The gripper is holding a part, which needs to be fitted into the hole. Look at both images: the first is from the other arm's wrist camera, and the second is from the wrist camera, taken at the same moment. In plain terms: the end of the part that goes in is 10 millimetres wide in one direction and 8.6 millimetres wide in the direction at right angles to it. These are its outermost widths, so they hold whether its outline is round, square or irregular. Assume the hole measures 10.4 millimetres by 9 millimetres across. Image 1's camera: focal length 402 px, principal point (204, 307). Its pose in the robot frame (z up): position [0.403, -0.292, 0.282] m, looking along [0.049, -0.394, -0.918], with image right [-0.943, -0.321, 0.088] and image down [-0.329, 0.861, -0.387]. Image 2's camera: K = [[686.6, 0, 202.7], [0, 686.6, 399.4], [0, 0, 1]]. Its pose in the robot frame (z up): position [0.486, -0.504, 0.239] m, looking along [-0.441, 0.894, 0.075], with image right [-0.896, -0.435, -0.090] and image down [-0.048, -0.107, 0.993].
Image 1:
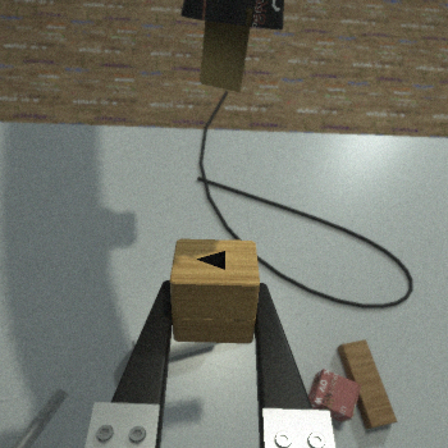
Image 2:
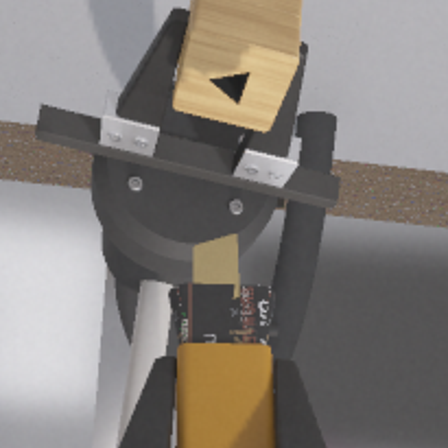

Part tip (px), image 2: (220, 246)
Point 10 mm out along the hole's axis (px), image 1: (216, 230)
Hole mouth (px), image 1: (215, 259)
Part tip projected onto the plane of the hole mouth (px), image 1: (218, 256)
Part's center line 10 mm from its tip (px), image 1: (230, 34)
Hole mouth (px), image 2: (232, 85)
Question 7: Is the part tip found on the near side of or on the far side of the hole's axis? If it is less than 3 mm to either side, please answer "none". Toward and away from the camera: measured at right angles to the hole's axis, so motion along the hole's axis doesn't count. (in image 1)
none
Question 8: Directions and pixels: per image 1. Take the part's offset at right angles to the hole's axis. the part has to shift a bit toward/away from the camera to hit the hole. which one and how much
toward, 2 mm
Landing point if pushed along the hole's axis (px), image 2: (237, 81)
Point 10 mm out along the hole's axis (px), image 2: (229, 117)
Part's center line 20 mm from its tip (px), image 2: (222, 330)
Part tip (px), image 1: (224, 86)
